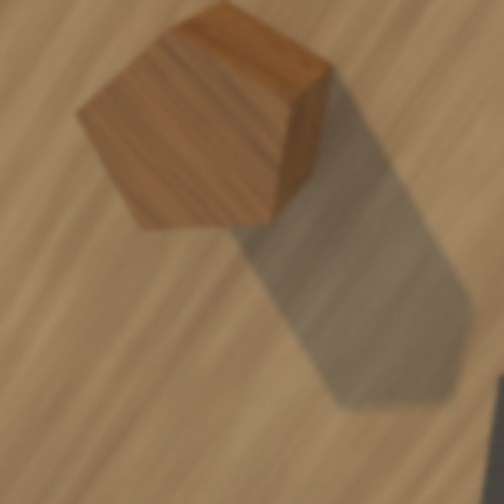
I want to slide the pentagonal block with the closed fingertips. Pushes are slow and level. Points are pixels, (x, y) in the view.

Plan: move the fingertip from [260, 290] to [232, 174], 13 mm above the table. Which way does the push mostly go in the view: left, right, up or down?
up

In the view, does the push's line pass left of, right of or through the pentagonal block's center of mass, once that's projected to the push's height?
Through it

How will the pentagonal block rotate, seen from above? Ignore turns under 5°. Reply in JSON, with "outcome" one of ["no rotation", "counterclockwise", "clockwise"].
{"outcome": "no rotation"}
